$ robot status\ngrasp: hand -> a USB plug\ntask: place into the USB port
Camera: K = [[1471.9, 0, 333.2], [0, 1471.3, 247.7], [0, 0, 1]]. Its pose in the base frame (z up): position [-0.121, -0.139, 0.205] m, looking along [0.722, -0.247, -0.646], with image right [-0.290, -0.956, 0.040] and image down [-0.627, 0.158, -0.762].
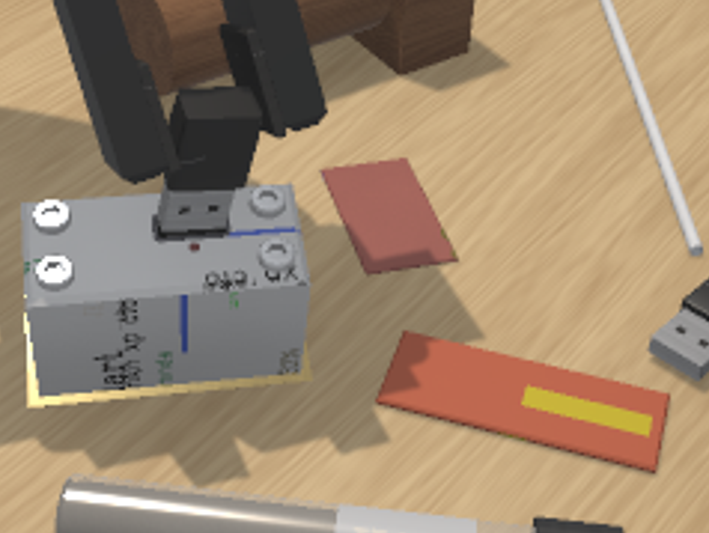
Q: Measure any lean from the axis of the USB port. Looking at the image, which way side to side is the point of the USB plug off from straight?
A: Left
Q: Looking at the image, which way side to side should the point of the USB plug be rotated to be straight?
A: Right
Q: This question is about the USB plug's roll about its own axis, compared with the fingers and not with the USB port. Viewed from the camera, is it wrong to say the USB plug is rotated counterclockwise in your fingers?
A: Yes
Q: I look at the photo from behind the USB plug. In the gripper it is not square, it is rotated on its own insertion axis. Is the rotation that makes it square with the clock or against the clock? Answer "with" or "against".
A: against
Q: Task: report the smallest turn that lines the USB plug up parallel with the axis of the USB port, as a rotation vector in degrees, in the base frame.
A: [-10, -2, -2]
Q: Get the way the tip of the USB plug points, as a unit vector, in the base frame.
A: [0.18, 0.15, -0.97]
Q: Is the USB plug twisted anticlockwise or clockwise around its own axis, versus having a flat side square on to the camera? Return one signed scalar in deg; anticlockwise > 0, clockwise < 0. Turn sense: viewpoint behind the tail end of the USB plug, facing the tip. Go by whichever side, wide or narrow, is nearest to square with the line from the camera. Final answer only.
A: 23
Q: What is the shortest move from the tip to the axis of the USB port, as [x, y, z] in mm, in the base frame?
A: [0.0, 0.0, 0.0]
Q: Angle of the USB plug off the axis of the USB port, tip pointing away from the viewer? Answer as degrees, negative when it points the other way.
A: -4
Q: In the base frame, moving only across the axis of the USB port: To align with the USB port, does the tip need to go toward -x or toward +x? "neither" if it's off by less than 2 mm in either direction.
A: neither
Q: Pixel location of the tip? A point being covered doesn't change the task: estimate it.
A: [191, 221]
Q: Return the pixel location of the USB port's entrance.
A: [191, 225]
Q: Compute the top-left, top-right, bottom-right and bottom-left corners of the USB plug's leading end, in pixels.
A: [156, 213], [219, 210], [225, 228], [161, 232]
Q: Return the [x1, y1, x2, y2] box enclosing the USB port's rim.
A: [156, 212, 226, 238]
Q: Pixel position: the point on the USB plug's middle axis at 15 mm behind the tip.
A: [205, 163]
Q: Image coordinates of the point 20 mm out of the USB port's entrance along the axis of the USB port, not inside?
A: [191, 153]
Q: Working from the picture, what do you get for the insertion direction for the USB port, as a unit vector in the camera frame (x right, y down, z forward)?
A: [-0.08, 0.60, 0.79]
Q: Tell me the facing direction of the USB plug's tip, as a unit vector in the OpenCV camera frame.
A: [-0.24, 0.66, 0.72]
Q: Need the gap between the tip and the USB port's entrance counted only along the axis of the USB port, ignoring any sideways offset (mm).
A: 1
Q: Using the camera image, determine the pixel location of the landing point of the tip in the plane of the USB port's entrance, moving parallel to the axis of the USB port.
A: [191, 225]
